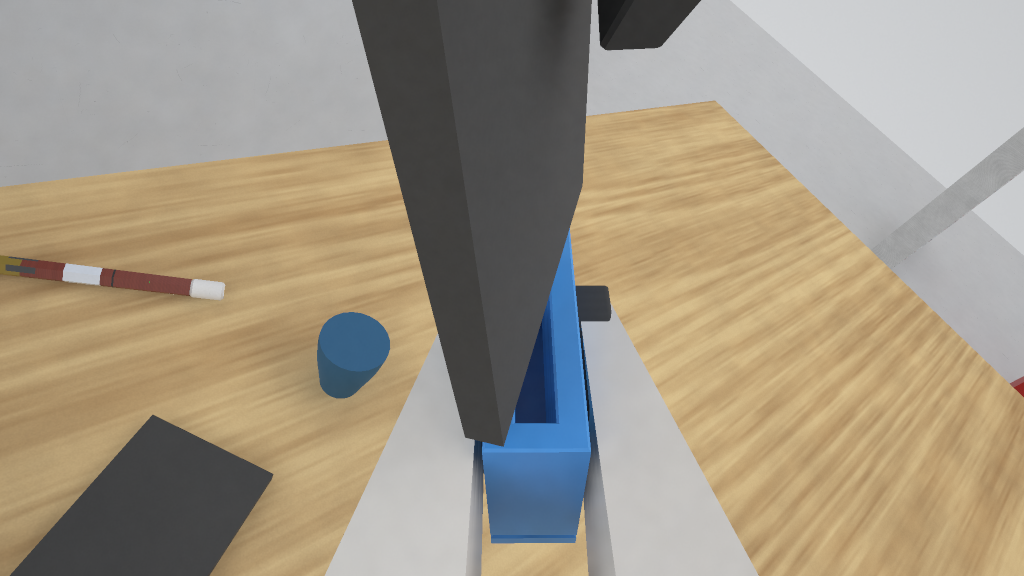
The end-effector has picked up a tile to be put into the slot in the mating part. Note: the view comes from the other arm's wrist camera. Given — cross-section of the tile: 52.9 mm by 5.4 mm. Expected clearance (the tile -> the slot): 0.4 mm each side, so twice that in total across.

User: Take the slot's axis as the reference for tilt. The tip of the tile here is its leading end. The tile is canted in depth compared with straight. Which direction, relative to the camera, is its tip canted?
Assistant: Away from the camera
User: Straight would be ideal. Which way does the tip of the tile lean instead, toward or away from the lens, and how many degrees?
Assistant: Away from the lens, 4°
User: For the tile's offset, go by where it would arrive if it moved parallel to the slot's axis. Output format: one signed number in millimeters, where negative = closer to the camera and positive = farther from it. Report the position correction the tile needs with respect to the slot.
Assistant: 7.6
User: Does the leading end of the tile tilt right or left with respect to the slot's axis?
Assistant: Right
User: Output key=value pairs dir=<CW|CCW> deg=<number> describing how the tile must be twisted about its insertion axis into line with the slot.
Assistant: dir=CCW deg=16
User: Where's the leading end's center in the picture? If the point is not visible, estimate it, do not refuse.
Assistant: (533, 292)
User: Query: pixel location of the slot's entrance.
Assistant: (531, 288)
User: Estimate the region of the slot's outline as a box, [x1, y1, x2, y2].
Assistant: [514, 193, 556, 421]
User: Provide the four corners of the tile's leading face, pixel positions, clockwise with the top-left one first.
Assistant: (553, 182), (582, 186), (503, 447), (465, 438)
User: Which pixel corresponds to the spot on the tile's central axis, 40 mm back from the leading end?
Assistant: (523, 64)
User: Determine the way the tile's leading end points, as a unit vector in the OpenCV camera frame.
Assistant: [0.05, 0.63, 0.78]
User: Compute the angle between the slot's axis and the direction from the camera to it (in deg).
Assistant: 43°
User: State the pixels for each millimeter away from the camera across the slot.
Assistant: 4.1
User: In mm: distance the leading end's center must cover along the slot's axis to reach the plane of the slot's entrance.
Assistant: 7.2 mm
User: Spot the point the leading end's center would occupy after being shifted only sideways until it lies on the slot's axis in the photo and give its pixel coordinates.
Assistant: (532, 259)
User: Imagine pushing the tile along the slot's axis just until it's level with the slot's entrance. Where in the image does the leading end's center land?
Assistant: (532, 321)
